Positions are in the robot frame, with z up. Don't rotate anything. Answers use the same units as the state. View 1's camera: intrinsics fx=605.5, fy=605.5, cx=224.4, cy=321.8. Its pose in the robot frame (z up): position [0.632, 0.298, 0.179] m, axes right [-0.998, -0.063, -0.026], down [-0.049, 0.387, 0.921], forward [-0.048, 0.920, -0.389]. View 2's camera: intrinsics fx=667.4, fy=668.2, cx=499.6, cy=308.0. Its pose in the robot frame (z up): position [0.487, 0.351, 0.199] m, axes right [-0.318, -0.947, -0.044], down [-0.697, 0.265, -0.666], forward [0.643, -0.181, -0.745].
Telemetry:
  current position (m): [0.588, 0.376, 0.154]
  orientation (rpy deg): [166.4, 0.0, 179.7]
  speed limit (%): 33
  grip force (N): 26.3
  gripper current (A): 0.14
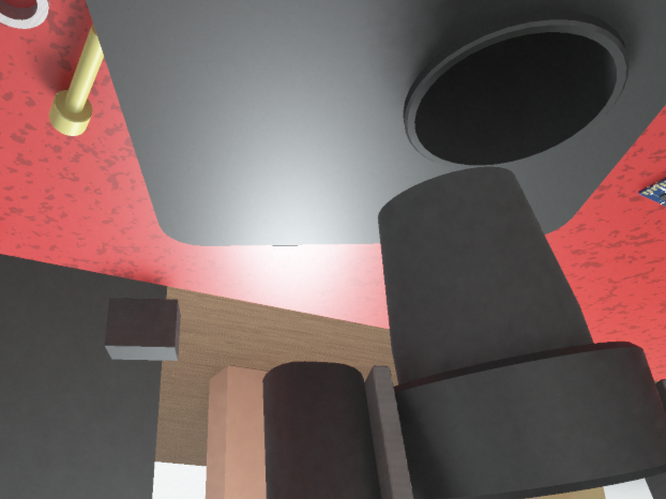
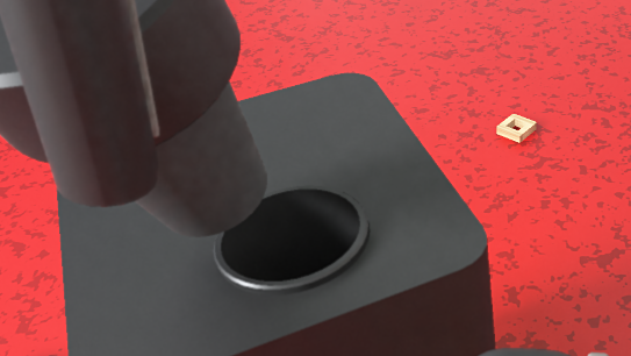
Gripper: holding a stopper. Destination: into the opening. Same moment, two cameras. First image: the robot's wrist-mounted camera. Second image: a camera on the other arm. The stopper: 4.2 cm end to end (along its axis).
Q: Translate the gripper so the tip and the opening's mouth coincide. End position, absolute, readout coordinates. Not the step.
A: [0.582, 0.365, 0.145]
